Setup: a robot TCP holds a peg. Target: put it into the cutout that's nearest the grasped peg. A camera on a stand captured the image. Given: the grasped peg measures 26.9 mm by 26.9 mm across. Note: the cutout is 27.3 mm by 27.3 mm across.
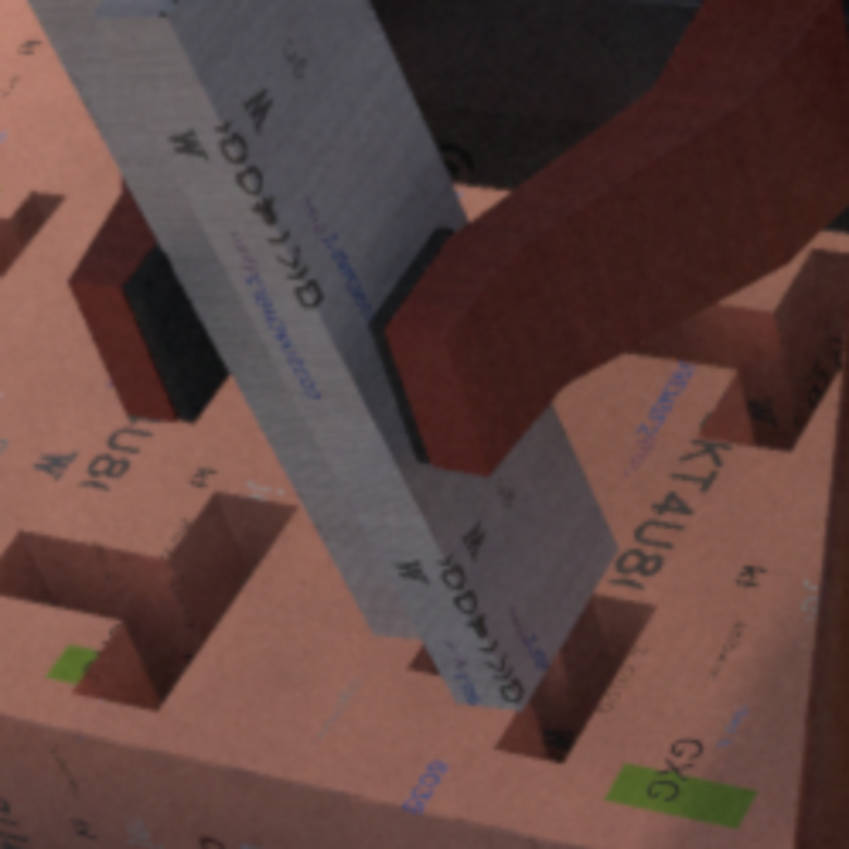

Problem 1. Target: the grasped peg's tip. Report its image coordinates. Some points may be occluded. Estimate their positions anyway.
[482, 627]
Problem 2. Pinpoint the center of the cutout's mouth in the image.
[515, 664]
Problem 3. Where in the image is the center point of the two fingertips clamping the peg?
[276, 378]
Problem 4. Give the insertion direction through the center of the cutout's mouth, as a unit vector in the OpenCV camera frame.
[0.22, 0.60, 0.77]
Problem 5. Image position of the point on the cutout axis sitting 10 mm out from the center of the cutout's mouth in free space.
[495, 607]
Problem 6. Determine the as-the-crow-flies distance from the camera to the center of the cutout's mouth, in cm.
39.4 cm
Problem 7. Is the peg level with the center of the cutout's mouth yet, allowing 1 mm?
no
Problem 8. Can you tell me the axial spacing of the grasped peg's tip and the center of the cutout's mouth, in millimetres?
11 mm
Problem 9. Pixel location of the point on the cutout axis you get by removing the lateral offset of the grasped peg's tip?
[494, 604]
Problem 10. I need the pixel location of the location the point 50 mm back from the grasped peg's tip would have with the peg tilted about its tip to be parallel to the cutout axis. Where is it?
[369, 306]
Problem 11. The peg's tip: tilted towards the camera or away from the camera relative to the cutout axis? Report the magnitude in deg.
towards, 5 degrees
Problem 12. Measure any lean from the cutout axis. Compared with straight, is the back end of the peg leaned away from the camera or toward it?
Away from the camera
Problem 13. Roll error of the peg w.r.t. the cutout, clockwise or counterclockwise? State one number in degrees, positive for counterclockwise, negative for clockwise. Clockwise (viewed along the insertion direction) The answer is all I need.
0
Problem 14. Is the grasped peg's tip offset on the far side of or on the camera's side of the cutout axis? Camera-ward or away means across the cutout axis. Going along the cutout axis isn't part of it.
camera's side
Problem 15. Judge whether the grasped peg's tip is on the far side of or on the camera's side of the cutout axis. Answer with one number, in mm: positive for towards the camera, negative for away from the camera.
3
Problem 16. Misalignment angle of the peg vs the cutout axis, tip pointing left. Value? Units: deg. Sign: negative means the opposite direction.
-6
